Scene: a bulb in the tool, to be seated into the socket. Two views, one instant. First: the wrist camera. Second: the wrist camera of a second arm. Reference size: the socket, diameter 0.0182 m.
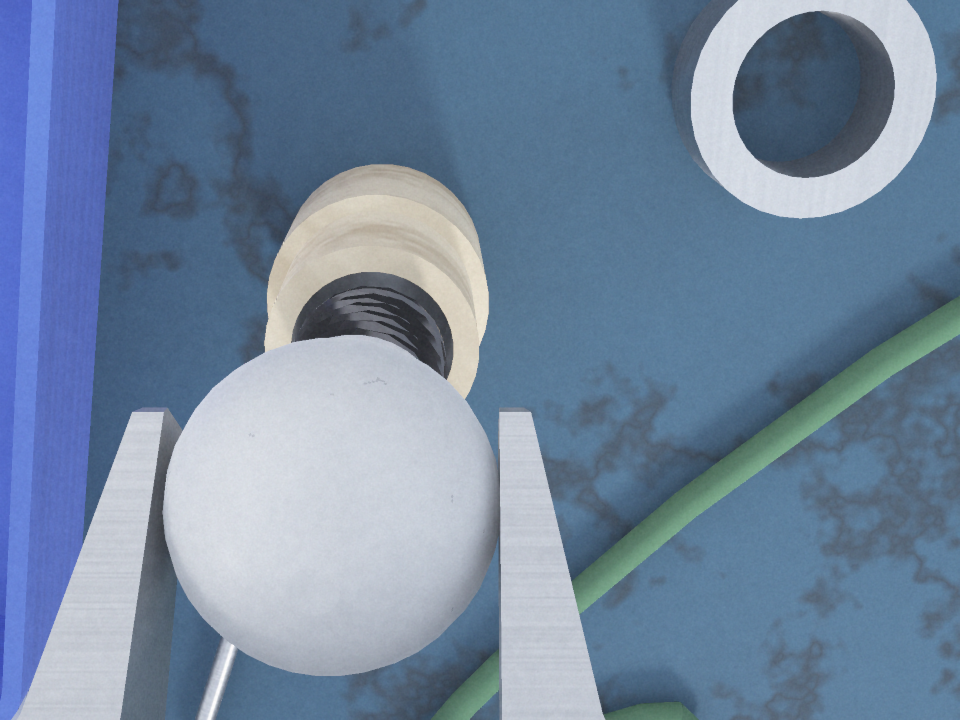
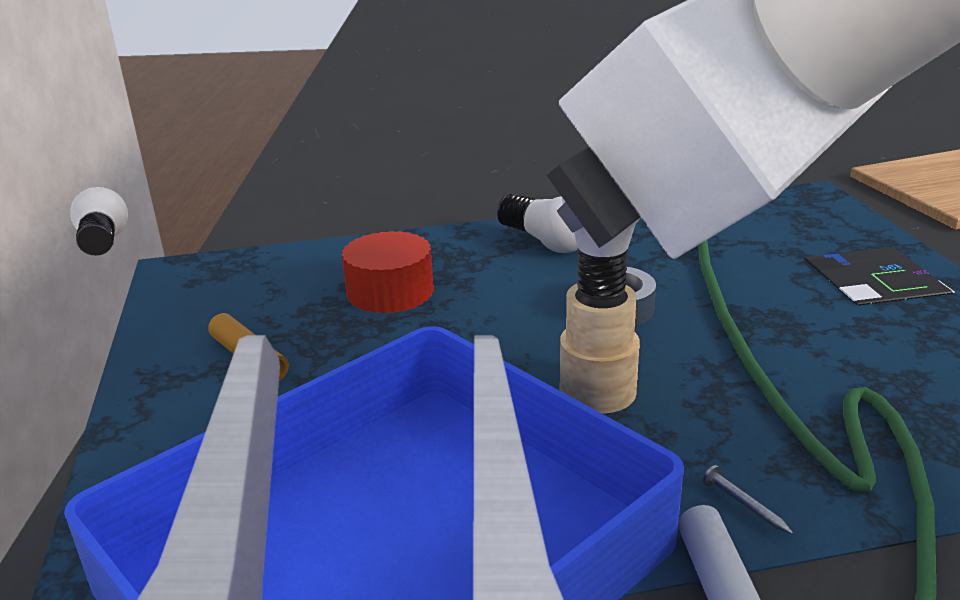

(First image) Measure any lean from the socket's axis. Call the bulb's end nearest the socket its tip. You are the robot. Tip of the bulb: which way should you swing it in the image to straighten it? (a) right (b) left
b
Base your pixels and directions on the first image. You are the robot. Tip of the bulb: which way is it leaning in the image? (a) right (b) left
a
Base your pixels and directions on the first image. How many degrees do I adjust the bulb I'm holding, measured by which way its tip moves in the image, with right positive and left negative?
-2°
